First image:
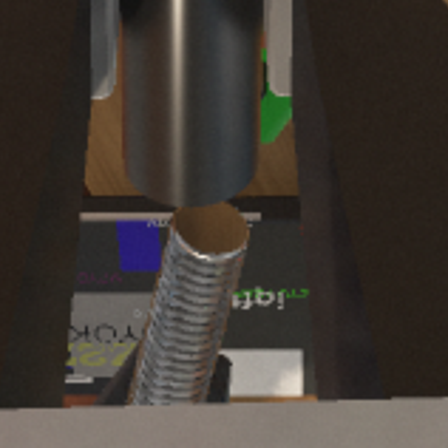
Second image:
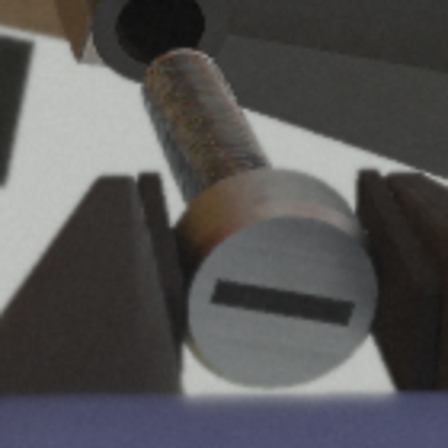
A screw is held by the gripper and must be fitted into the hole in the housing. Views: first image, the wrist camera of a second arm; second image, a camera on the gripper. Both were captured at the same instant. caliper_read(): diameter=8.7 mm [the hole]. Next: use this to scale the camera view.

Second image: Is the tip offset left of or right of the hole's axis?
right

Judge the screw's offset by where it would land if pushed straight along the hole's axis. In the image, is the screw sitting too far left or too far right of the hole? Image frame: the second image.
Right

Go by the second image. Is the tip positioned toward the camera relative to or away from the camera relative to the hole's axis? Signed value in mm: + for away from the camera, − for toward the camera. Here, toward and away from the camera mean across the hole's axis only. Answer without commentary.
3

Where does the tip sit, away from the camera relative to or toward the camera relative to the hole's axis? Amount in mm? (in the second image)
away, 3 mm

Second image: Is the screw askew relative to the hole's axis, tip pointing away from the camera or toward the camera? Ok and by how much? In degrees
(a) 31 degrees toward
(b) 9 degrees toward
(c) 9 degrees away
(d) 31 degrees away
c

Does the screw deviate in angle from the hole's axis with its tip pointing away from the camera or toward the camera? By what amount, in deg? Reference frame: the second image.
away, 9 degrees

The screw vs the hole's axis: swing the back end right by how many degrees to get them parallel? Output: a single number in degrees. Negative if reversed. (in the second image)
-5

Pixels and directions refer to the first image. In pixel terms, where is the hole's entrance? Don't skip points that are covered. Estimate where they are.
(191, 156)

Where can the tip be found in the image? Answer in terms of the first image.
(211, 225)

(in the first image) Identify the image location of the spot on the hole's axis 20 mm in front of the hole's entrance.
(191, 309)

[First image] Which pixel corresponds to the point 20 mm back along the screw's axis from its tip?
(173, 373)

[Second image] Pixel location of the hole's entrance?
(160, 27)

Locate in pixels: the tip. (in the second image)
(181, 86)

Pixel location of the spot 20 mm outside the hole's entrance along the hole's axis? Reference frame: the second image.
(184, 145)

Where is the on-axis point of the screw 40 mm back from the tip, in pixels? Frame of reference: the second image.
(280, 297)

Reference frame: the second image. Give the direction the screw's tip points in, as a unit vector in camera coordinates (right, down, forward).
[-0.11, -0.34, 0.93]

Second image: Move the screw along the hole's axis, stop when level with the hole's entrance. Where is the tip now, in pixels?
(173, 47)

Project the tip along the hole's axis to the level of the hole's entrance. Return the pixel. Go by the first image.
(211, 170)

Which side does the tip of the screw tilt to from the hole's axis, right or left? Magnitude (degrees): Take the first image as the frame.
right, 11 degrees
